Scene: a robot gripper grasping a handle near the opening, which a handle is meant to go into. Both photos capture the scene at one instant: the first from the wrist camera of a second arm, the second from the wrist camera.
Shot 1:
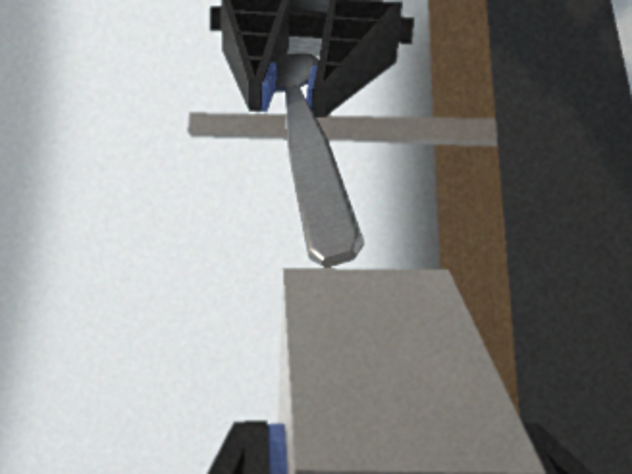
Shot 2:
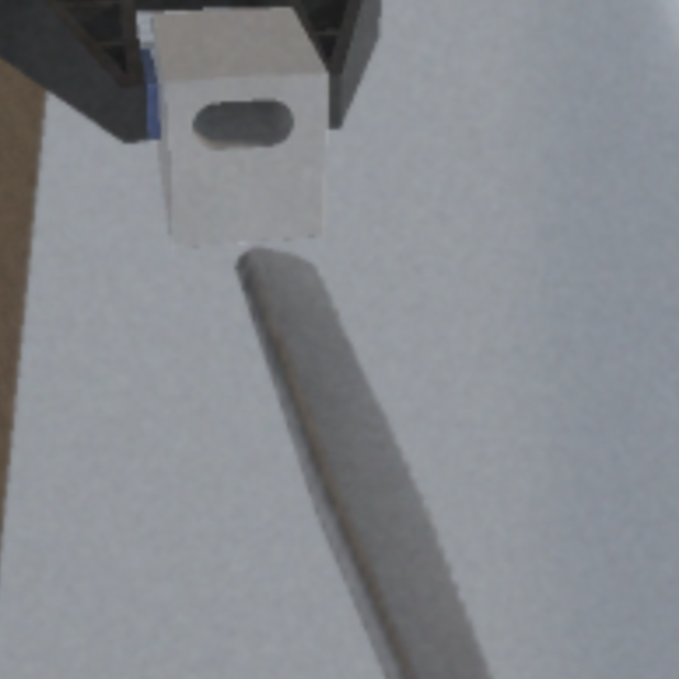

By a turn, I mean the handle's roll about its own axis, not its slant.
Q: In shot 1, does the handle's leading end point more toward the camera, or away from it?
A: toward
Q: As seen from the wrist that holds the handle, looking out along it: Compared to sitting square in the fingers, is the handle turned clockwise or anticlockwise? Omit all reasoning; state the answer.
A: clockwise
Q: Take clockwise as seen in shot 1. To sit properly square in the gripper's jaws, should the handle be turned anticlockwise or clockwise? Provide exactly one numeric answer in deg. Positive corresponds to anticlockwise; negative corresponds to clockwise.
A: -19
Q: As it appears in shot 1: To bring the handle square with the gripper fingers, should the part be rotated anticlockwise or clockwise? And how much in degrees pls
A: clockwise, 19°
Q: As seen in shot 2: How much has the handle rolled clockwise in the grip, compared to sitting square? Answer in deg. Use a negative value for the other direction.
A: +19
